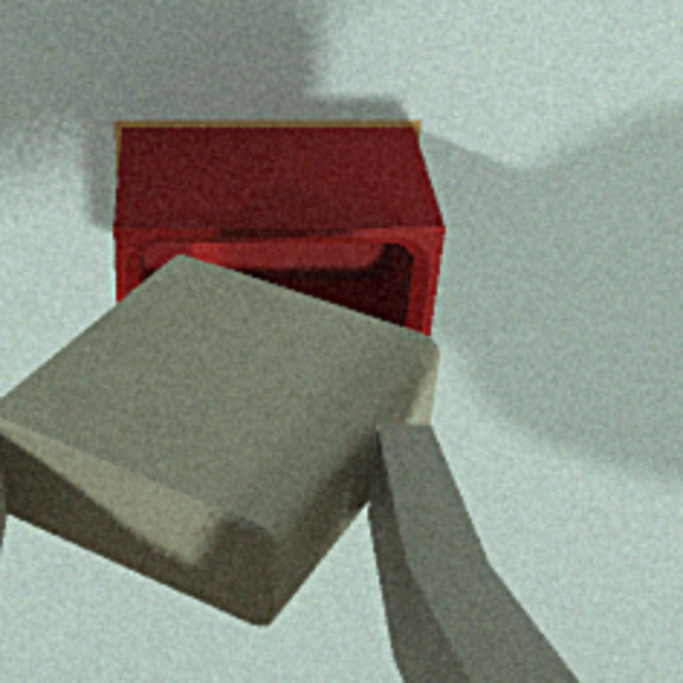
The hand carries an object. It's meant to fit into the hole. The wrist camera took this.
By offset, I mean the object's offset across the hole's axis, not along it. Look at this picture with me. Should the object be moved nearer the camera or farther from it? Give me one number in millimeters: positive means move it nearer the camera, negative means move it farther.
-10.6 mm
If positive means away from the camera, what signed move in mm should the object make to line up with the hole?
+10.6 mm
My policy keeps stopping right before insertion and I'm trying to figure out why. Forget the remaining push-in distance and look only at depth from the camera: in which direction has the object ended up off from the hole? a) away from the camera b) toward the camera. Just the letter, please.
b
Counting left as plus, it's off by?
-2.3 mm
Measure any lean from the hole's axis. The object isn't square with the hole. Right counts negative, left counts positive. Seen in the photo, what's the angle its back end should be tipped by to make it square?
-33°
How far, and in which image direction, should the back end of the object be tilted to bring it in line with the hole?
33° to the right
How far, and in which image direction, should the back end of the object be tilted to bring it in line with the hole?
33° to the right
